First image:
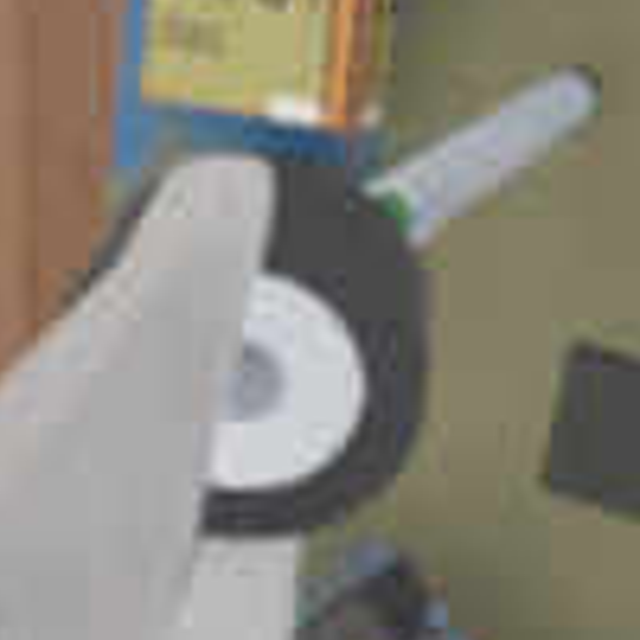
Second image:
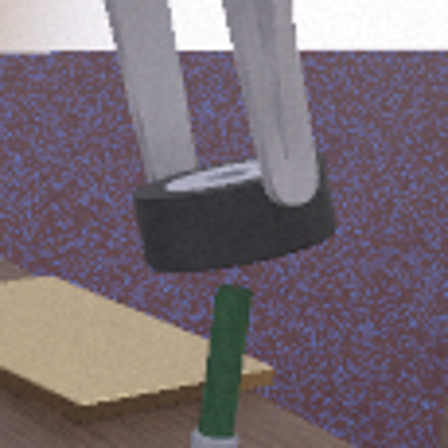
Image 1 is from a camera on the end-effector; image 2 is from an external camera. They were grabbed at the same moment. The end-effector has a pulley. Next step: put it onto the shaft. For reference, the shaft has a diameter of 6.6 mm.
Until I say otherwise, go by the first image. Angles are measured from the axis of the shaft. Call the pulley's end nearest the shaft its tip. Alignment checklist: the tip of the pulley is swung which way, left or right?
left
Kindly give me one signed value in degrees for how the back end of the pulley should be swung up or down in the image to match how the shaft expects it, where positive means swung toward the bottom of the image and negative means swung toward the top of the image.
-13.1°
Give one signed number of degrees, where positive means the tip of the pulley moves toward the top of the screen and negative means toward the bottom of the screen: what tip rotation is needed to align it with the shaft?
-13.1
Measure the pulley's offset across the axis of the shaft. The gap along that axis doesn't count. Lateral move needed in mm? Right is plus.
2.1 mm
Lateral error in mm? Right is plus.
-2.1 mm
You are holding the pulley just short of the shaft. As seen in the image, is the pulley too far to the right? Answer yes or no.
No
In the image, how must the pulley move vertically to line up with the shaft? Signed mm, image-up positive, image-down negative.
+2.3 mm
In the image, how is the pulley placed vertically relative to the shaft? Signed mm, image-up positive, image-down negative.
-2.3 mm
